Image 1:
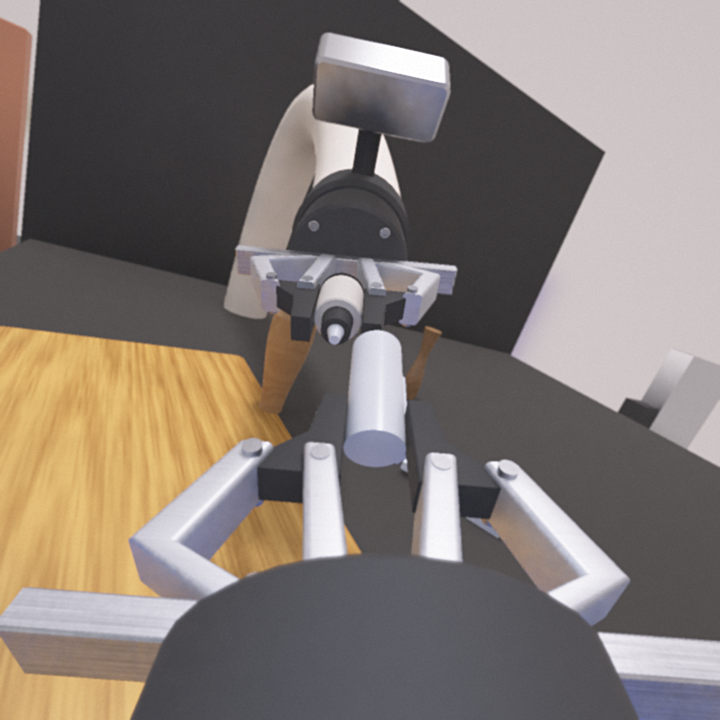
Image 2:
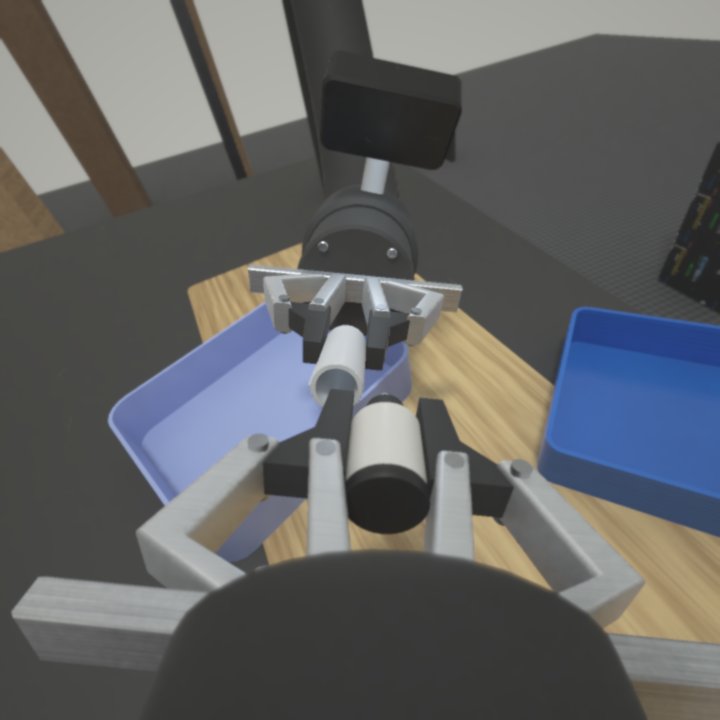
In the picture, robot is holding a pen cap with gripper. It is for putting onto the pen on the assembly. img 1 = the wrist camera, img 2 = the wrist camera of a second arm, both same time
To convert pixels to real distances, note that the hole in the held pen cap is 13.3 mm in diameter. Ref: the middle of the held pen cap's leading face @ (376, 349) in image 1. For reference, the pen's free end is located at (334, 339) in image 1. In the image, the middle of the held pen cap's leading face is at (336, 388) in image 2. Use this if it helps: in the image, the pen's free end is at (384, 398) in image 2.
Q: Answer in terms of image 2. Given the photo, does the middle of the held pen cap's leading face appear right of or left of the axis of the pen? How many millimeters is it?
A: Left, 15 mm
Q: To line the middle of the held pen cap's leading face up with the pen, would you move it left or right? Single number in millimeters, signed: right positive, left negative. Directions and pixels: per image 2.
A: +15
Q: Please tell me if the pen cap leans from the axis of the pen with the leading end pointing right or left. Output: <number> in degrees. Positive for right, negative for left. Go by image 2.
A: 0
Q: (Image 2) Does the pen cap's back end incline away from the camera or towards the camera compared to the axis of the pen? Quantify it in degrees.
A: Away, 8°
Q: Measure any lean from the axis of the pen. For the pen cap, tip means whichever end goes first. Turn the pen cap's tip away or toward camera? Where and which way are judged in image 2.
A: away
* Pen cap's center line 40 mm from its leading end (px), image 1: (374, 443)
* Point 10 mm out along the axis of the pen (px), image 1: (331, 355)
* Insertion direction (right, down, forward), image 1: [0.03, -0.55, 0.83]
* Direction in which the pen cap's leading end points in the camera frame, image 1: [0.05, -0.66, 0.75]
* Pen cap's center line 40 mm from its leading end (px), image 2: (345, 346)
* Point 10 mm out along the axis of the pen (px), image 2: (384, 380)
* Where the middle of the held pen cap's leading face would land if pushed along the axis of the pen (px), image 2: (335, 394)
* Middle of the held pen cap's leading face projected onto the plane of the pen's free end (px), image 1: (376, 344)
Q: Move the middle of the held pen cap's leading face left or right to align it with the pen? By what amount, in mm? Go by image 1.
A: Left, 15 mm
